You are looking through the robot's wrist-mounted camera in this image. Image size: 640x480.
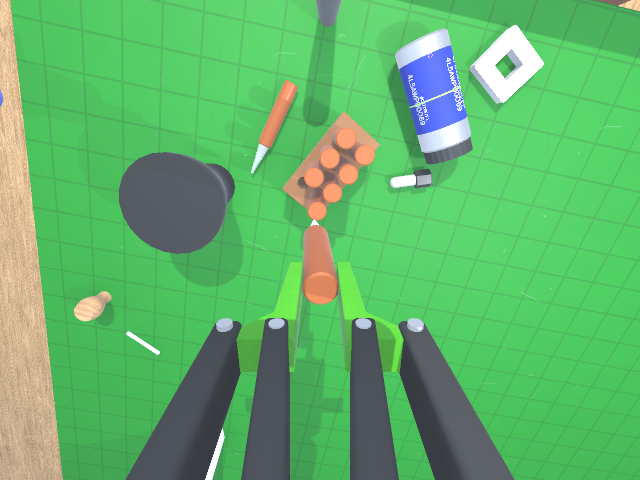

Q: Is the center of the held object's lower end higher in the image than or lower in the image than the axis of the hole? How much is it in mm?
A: Lower, 14 mm
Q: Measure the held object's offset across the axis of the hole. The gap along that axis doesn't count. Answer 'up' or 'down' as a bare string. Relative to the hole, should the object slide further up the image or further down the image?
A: up
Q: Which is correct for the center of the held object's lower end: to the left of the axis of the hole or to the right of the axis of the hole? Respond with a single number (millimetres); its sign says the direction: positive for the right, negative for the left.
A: 13
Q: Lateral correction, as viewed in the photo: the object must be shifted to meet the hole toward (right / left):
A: Left
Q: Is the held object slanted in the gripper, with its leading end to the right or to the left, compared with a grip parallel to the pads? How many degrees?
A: Left, 2 degrees
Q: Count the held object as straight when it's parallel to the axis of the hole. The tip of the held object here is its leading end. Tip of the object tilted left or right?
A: Left
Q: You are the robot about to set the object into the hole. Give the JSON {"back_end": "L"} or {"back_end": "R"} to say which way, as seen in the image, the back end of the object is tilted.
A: {"back_end": "R"}
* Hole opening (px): [303, 182]
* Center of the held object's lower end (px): [314, 221]
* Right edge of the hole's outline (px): [309, 182]
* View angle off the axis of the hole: 9 degrees
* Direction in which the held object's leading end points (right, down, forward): [-0.04, -0.33, 0.94]
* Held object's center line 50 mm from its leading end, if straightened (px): [312, 245]
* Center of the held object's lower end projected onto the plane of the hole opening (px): [316, 196]
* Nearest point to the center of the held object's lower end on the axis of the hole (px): [296, 202]
